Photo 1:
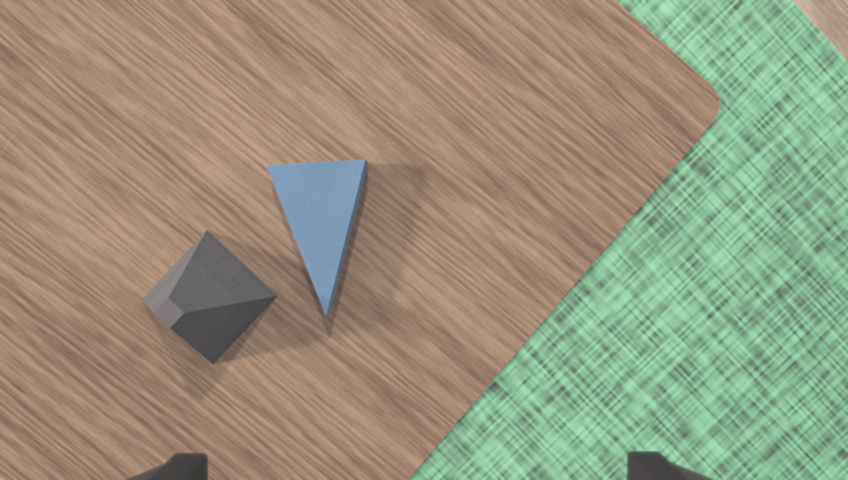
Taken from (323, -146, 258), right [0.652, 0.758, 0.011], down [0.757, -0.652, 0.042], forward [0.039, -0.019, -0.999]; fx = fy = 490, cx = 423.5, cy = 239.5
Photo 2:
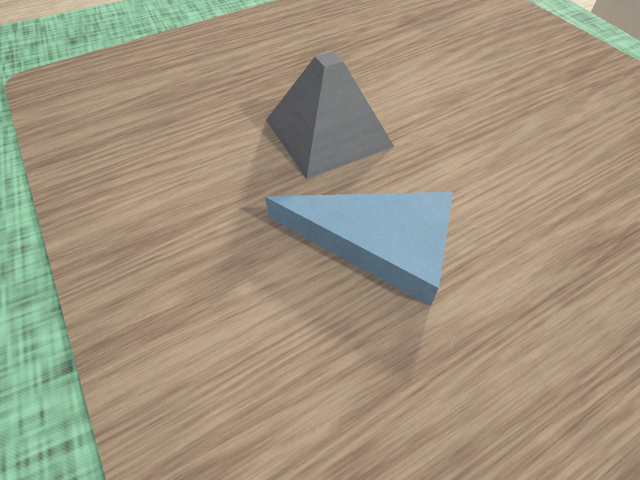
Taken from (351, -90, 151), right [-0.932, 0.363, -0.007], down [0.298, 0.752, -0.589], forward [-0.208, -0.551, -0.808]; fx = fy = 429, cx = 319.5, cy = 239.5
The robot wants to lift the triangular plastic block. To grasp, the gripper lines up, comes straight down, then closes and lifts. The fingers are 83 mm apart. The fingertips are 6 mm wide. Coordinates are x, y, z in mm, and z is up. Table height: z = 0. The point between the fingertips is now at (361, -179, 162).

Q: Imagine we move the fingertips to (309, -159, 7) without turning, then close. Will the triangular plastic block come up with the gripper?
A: No.

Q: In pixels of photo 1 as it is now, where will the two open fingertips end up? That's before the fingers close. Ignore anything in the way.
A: (300, 215) and (463, 215)

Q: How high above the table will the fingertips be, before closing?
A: 7 mm
